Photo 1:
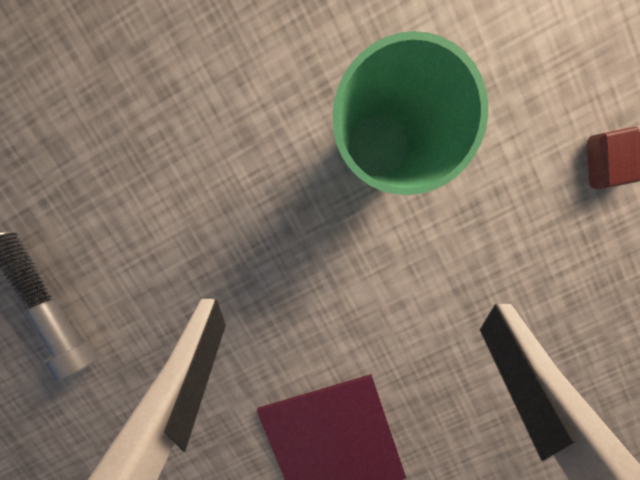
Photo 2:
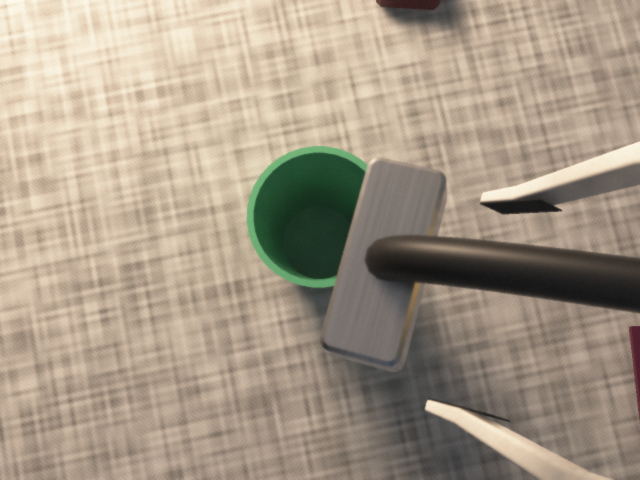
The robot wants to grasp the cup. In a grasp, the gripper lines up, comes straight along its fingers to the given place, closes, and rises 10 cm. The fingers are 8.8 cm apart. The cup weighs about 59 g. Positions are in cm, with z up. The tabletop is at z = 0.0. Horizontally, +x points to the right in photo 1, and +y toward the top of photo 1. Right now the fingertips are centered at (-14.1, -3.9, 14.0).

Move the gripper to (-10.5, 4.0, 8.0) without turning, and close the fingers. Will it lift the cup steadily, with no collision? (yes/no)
yes
